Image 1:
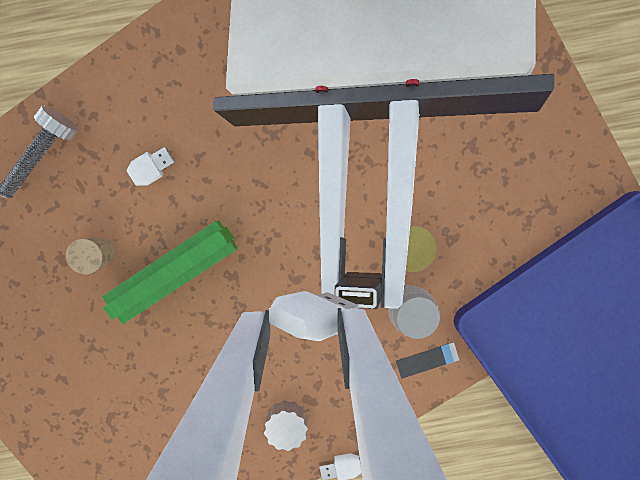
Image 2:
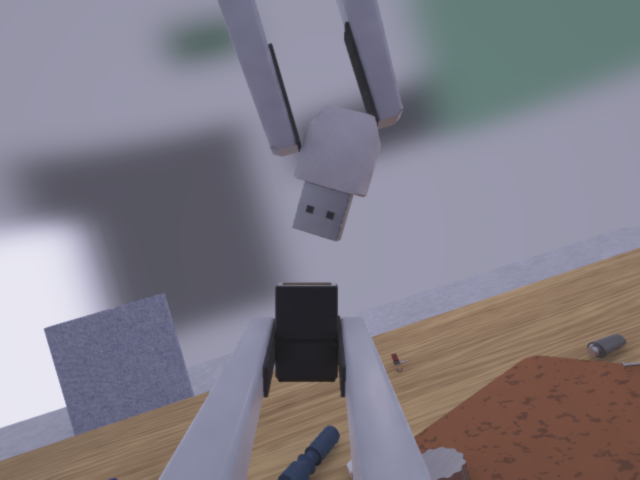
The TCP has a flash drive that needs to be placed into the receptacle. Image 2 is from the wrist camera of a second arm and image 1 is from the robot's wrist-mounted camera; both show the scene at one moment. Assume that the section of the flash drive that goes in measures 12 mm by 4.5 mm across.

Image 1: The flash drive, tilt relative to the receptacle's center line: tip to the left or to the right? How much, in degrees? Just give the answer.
Right, 15.6°

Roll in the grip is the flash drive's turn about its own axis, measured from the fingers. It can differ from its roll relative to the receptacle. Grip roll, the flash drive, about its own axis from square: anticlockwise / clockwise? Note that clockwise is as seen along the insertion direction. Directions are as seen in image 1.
Clockwise

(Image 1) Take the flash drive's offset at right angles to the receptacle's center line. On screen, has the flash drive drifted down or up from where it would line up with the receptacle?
Up

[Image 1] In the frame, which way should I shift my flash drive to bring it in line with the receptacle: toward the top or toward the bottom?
bottom

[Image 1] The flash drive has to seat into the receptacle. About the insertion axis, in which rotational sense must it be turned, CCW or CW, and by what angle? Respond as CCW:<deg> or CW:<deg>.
CCW:14.6

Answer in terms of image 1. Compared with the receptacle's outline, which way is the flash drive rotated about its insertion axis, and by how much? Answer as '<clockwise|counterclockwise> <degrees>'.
clockwise 14.6

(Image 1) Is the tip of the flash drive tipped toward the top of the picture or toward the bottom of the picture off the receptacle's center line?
Down

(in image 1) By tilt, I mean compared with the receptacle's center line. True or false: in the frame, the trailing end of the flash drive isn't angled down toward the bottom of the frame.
True
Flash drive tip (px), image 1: (341, 304)
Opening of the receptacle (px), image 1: (355, 297)
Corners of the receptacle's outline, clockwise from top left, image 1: (338, 289), (373, 291), (373, 305), (338, 303)
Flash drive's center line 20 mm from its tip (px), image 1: (308, 315)
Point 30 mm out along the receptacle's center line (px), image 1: (336, 326)
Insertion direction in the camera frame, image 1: [0.26, -0.14, 0.96]
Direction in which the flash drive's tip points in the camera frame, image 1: [0.51, -0.01, 0.86]
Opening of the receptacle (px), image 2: (306, 284)
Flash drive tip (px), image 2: (316, 234)
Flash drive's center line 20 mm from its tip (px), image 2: (338, 155)
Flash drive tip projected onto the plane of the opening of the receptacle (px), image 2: (316, 284)
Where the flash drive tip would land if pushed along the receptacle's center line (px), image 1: (349, 294)

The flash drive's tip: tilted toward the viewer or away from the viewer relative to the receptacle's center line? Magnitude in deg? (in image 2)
Away, 7.5°

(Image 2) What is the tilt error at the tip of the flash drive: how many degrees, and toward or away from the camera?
7.5° away from the camera
